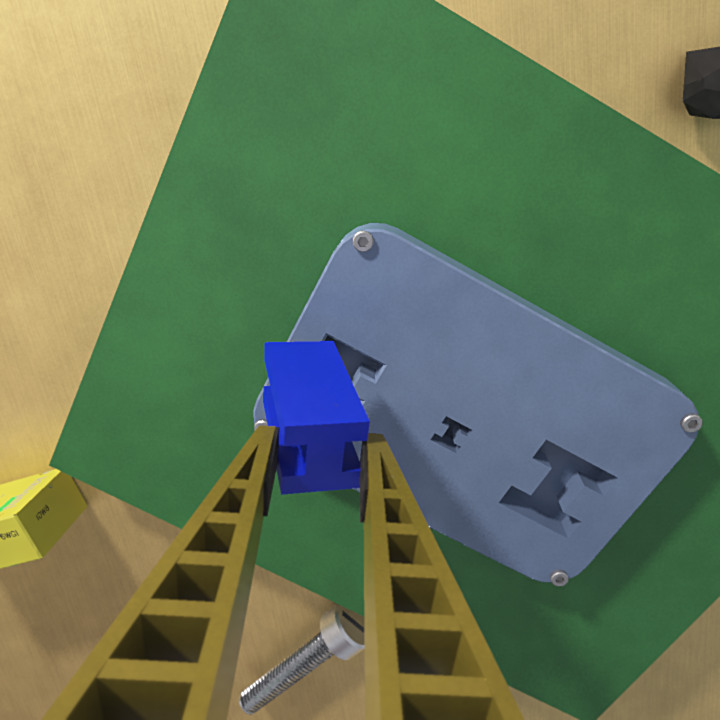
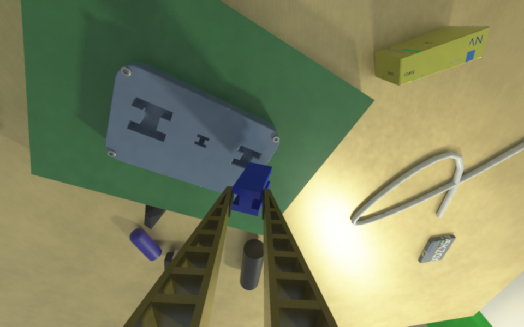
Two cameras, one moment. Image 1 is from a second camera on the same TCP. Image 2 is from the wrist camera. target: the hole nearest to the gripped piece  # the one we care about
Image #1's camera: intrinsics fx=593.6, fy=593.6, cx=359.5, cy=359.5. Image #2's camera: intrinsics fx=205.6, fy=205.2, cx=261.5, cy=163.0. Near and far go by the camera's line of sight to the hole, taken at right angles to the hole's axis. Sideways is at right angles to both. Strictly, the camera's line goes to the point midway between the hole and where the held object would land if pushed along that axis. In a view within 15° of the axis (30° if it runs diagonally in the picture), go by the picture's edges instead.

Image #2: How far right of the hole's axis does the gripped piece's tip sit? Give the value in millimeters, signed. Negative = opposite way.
9
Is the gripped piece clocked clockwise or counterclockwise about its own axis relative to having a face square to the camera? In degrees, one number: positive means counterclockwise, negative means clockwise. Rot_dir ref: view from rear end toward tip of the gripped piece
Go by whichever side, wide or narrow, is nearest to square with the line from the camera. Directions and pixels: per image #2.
18
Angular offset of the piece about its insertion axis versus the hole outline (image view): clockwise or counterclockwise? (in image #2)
counterclockwise
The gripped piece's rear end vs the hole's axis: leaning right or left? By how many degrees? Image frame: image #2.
18° left
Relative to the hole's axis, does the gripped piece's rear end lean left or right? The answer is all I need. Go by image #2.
left
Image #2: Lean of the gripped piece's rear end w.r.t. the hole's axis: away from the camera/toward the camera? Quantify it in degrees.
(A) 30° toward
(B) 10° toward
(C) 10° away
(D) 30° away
B
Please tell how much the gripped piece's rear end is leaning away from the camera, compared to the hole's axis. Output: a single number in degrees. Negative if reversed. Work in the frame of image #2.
-10
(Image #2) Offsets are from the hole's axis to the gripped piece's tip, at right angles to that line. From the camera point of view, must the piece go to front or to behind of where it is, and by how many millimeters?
To front, 7 mm
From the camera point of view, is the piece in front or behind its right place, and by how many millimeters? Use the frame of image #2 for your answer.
Behind, 7 mm
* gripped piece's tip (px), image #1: (297, 371)
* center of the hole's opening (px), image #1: (340, 376)
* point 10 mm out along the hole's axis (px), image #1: (336, 391)
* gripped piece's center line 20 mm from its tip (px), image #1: (311, 415)
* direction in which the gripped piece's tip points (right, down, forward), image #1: [-0.24, -0.48, 0.84]
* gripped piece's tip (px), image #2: (259, 174)
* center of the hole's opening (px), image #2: (246, 158)
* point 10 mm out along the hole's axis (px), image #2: (246, 165)
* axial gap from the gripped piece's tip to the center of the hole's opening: 13 mm
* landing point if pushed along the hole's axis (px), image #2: (258, 164)
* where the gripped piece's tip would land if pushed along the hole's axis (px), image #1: (305, 354)
